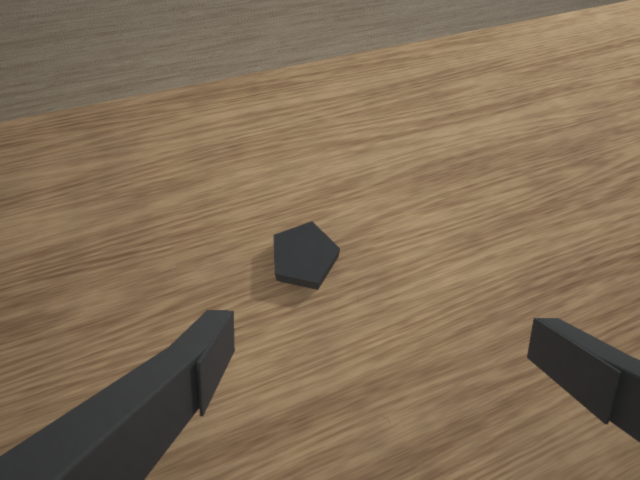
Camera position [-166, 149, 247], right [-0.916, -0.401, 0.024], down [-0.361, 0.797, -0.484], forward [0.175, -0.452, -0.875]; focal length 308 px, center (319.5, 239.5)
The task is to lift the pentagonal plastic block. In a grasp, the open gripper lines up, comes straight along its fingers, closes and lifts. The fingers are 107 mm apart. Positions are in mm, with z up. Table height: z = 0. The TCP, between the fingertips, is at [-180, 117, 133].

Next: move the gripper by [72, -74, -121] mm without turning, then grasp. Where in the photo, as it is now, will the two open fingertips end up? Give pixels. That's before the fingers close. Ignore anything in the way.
[238, 247] and [363, 250]

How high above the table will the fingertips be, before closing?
12 mm

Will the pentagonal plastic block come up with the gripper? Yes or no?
Yes

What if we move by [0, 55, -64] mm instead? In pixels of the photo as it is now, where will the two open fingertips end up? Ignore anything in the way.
[202, 473] and [433, 477]

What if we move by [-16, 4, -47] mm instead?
[280, 375] and [501, 380]

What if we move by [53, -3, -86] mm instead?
[194, 323] and [362, 326]
